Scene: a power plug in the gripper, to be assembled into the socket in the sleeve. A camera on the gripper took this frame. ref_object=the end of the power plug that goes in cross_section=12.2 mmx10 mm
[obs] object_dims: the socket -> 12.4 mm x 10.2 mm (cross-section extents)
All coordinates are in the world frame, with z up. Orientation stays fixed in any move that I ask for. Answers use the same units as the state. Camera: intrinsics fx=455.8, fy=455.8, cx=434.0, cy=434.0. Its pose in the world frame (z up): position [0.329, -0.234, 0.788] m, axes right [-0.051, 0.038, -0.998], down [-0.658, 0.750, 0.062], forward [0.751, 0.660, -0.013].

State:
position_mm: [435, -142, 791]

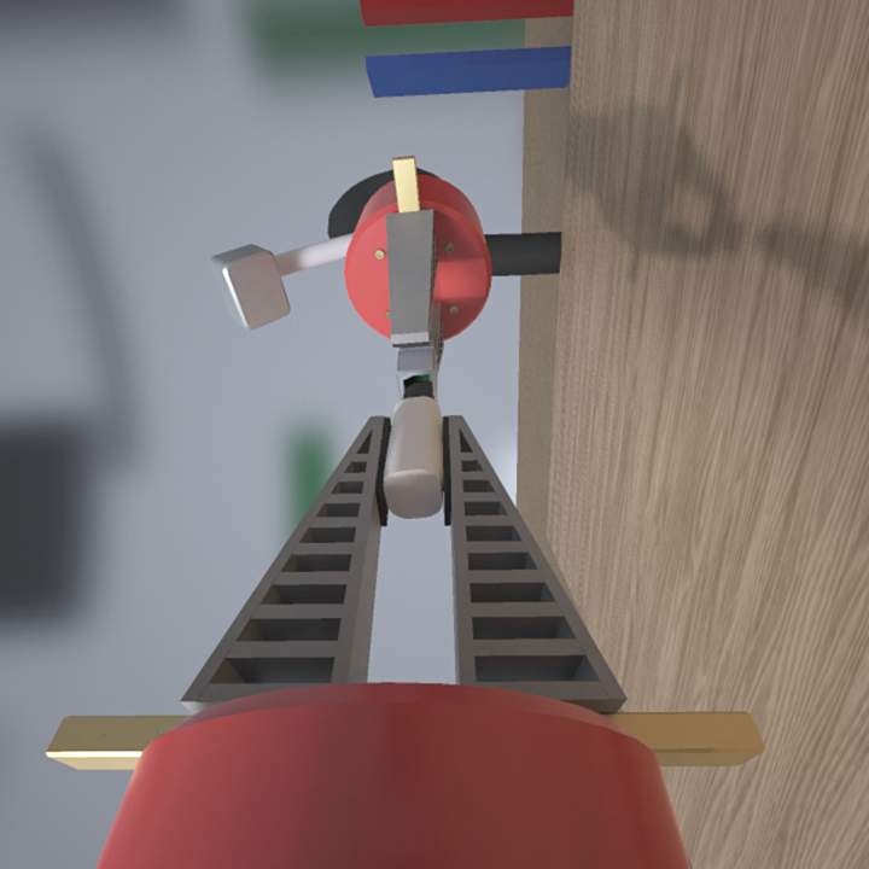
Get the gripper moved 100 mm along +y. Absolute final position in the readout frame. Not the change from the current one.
[435, -42, 791]
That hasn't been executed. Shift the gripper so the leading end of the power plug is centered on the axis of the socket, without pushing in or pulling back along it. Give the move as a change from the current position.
[0, 5, 2]
